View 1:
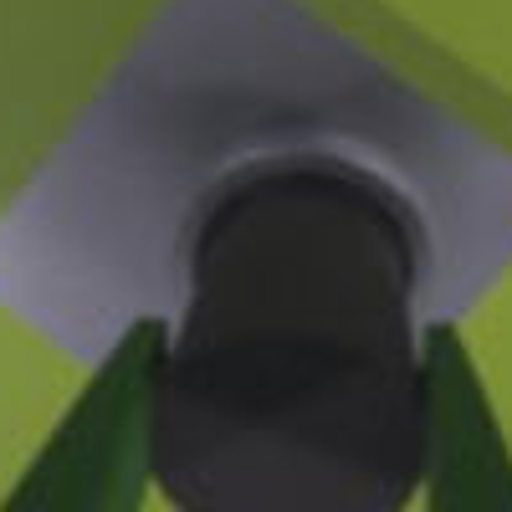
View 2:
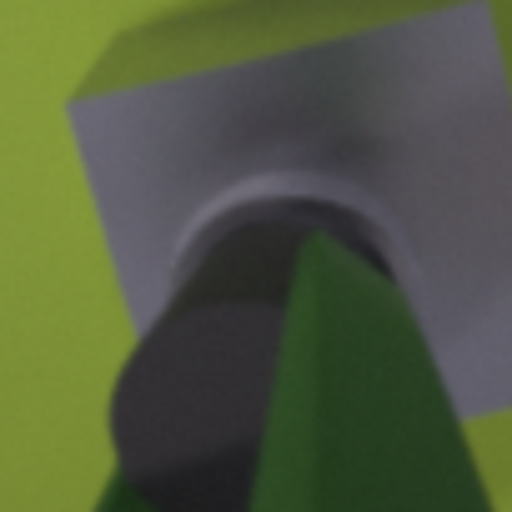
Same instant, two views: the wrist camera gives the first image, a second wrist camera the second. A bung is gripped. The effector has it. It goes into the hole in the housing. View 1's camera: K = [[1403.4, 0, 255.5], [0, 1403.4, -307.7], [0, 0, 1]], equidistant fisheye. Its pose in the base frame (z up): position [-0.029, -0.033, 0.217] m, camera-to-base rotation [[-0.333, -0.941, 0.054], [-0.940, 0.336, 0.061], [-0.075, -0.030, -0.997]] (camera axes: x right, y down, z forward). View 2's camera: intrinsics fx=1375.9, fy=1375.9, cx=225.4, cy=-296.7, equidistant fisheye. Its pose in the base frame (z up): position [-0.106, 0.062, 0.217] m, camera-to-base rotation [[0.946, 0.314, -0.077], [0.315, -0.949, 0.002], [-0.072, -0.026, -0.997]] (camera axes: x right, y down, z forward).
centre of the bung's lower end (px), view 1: [303, 286]
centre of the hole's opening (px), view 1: [302, 273]
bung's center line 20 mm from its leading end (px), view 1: [294, 374]
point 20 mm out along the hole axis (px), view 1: [293, 342]
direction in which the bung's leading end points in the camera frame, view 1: [0.08, -0.07, 0.99]
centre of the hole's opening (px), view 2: [293, 313]
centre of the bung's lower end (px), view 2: [284, 313]
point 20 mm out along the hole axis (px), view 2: [289, 385]
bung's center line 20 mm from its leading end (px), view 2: [264, 374]
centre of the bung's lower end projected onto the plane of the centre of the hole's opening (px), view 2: [285, 308]
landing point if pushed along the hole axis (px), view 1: [303, 282]
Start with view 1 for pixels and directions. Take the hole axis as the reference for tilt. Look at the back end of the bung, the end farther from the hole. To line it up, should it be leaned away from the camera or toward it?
Toward it
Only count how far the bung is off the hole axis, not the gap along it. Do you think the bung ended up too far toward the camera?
No
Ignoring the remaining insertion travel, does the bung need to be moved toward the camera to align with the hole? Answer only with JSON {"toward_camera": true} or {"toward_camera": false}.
{"toward_camera": true}
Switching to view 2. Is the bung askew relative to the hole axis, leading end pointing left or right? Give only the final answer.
right
